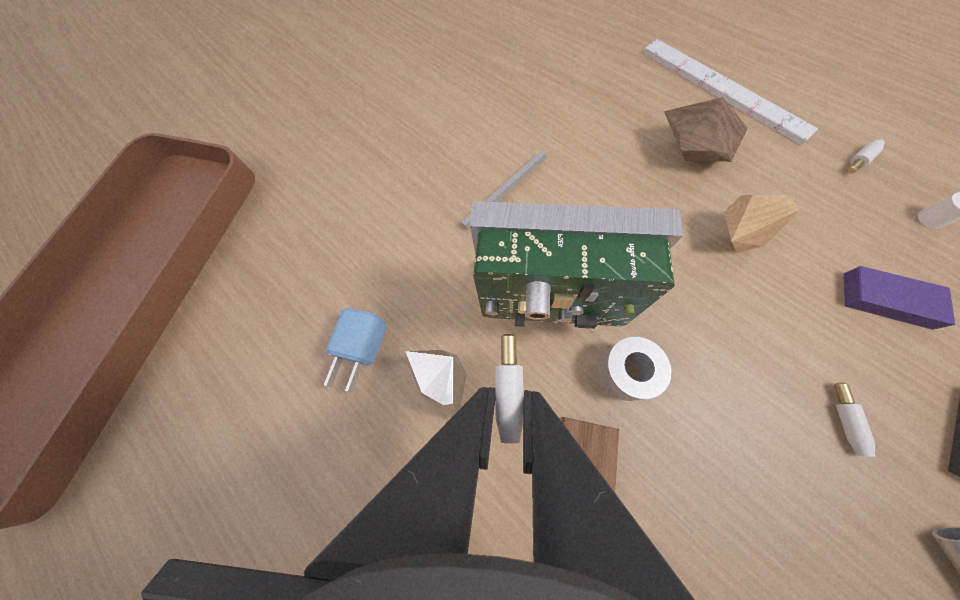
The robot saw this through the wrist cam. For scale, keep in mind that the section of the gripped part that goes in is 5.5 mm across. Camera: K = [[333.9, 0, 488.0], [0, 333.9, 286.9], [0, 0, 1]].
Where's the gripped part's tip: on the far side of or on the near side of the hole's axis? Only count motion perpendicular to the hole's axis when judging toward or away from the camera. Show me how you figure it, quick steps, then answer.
Leading end at [508, 334], hole at [537, 315]
Gap along the axis ≈ 8.7 mm
Pushed straight in, it lands at [509, 311]
Its miss has a component of 3.0 px to the near side
Scale that way ≈ 0.81 px/mm
Offset = 3.0 / 0.81 = 3.7 mm
Answer: Near side
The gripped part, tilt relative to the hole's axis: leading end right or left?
Left
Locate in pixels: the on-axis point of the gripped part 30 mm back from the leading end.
[509, 425]
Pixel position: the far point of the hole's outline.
[537, 318]
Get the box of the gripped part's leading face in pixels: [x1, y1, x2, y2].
[503, 333, 513, 335]
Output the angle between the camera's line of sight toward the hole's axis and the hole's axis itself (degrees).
73°
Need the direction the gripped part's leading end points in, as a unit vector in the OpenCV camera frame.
[0.00, -0.96, 0.29]
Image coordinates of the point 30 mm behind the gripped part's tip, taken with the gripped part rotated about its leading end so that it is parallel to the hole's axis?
[502, 425]
